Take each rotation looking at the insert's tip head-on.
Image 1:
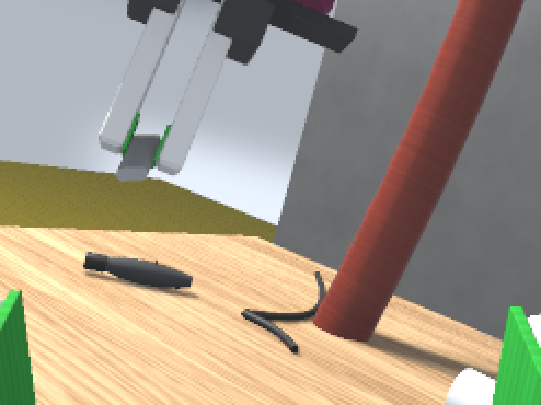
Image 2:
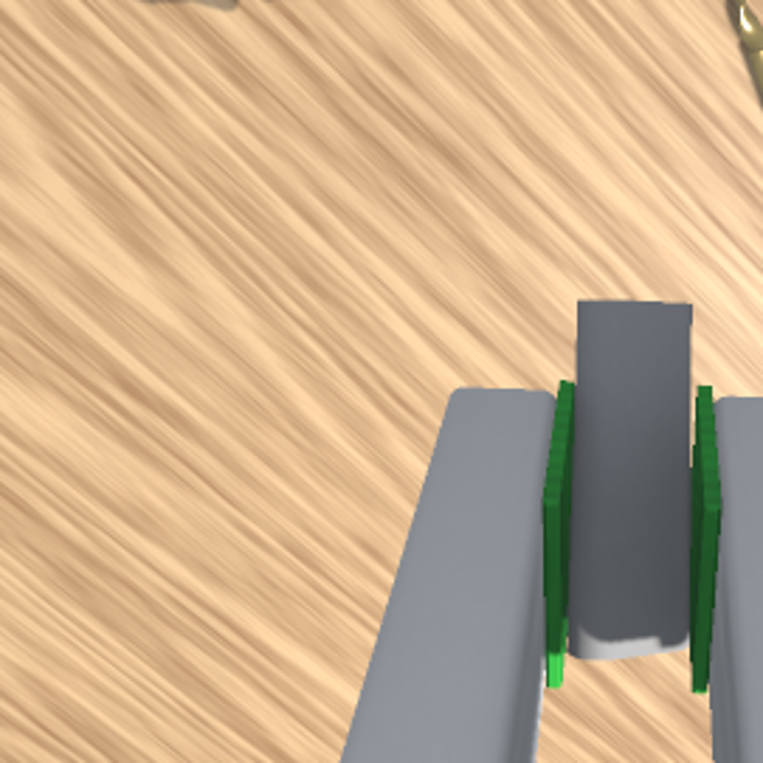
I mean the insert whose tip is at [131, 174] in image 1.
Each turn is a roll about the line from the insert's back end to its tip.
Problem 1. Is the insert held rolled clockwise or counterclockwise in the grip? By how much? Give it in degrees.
Counterclockwise, 27.5°

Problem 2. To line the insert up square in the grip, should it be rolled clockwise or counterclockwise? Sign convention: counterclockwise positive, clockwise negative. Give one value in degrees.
-27.5

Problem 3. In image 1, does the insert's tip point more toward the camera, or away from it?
Toward
